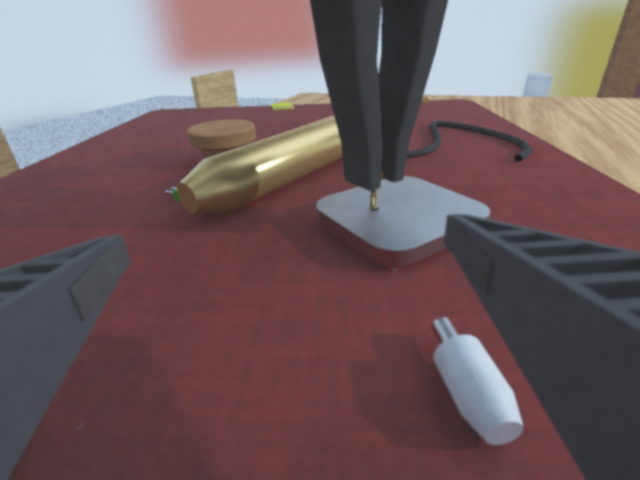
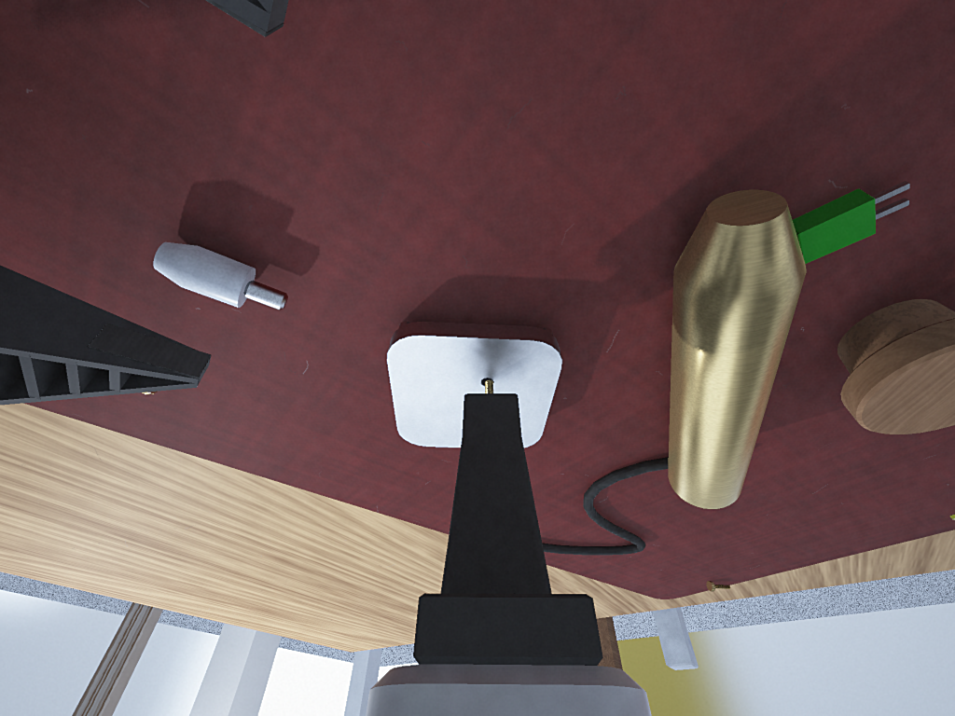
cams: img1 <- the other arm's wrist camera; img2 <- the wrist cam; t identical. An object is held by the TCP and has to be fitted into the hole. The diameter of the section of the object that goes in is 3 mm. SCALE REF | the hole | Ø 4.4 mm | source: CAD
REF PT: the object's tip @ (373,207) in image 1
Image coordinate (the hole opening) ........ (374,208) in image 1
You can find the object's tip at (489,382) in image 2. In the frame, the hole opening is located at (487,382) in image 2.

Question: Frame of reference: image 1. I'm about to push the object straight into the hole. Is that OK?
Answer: Yes. It's lined up and straight, so push it straight in.
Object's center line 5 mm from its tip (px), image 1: (373,197)
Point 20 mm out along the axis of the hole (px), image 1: (376,165)
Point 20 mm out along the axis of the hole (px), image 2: (487,430)
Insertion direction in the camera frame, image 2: [0.01, -0.71, 0.71]
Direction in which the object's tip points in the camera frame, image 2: [0.01, -0.71, 0.71]
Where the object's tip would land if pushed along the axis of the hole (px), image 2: (489,382)
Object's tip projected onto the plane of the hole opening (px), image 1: (373,208)
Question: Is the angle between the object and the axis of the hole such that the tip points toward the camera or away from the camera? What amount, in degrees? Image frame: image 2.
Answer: Unclear from this view: somewhere between 7° toward and 23° away. A closer look or another angle would help.
